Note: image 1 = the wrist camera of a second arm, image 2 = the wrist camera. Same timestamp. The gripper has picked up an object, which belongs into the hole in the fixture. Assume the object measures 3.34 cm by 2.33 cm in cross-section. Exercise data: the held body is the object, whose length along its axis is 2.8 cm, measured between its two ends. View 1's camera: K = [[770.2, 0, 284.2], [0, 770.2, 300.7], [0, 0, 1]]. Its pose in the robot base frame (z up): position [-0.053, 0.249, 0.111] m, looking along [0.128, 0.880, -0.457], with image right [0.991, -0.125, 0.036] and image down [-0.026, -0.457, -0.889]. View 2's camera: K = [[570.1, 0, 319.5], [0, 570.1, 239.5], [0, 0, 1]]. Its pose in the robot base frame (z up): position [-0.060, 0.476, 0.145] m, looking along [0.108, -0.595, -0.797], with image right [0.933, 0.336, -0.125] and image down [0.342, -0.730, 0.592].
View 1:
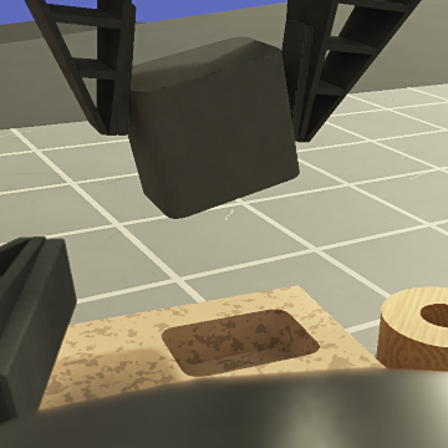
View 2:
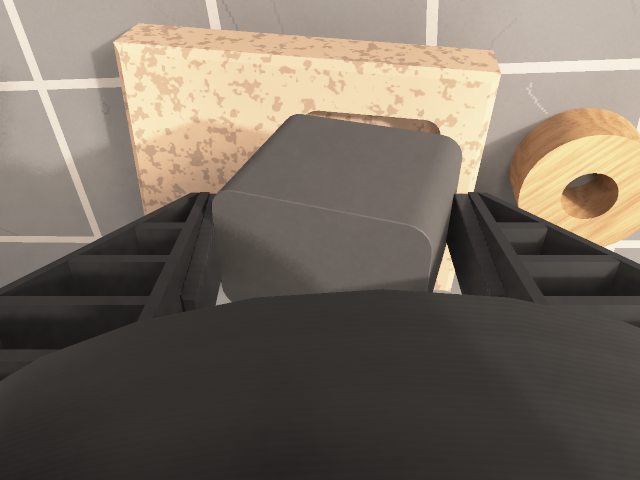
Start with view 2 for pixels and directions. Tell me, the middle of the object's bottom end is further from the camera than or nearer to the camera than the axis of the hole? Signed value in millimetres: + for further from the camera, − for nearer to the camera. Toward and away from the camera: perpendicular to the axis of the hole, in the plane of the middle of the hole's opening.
-14.5
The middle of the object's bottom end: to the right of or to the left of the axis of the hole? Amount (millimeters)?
right, 0.4 mm
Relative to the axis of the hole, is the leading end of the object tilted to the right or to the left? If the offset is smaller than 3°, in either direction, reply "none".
right
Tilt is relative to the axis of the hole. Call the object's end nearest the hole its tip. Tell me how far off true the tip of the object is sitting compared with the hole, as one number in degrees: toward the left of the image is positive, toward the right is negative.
-12°
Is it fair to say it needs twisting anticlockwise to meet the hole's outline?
No
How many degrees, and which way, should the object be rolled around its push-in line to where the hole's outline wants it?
2° clockwise.
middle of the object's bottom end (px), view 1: (220, 182)
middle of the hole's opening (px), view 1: (239, 340)
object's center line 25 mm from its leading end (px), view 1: (198, 77)
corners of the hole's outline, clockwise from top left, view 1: (156, 330), (283, 306), (326, 351), (188, 380)
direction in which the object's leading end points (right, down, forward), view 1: [0.15, 0.83, 0.53]
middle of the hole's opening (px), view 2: (367, 159)
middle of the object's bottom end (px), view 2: (366, 181)
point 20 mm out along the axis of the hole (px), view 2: (361, 202)
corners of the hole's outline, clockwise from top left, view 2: (300, 109), (443, 121), (428, 206), (299, 193)
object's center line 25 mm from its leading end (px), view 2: (323, 258)
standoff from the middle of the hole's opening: 34.9 mm
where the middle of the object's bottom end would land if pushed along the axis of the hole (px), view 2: (375, 106)
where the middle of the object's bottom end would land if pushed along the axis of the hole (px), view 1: (221, 313)
